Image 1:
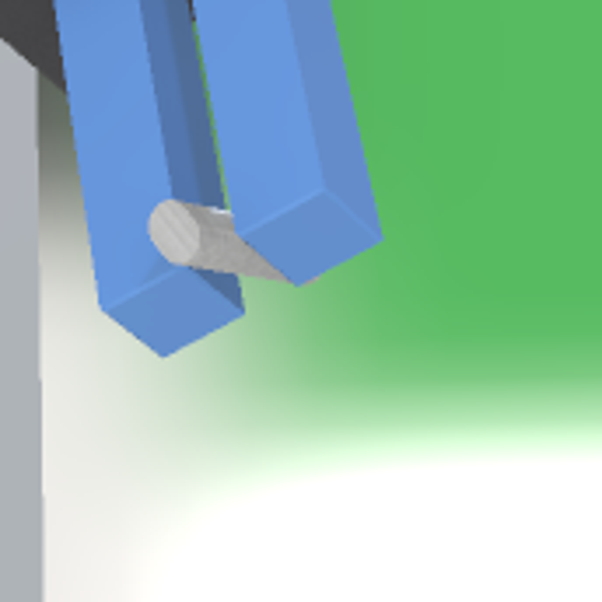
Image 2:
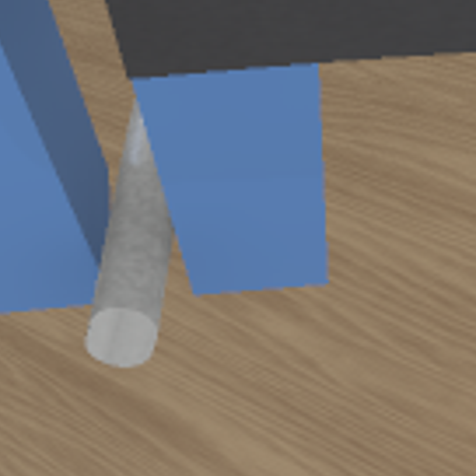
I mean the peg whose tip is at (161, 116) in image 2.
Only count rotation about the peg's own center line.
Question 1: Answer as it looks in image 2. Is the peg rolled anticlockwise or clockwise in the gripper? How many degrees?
Clockwise, 18°
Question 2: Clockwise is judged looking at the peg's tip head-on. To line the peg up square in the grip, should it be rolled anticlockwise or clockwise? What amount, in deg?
Clockwise, 18°
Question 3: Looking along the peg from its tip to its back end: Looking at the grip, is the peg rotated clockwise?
No
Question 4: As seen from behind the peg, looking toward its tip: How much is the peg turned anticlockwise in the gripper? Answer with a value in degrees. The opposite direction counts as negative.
-18
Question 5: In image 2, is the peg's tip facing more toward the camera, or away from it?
Away
